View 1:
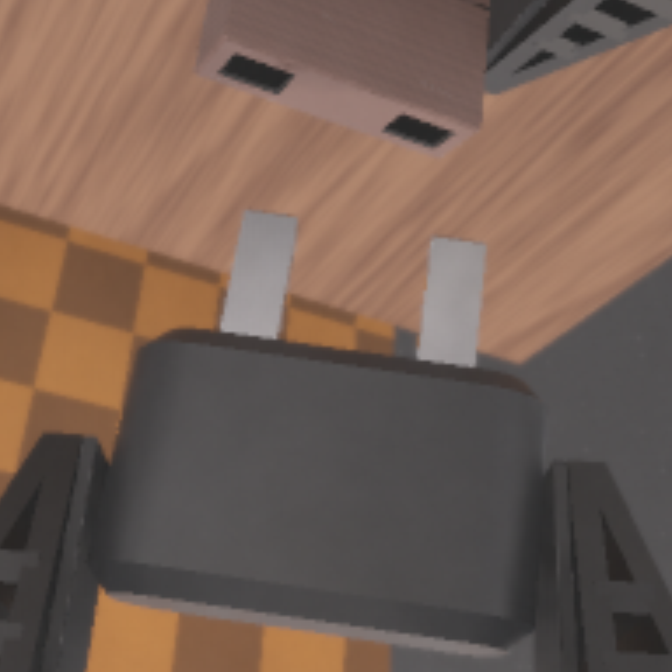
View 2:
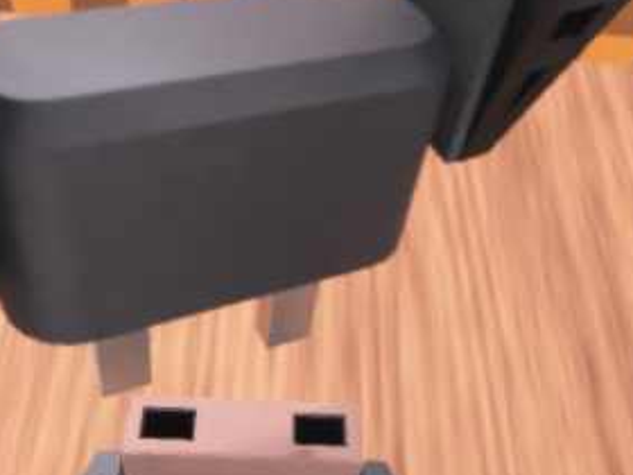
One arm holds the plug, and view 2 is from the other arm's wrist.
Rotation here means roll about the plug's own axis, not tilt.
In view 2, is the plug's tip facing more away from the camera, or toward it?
Away
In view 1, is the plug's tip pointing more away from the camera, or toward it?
Away
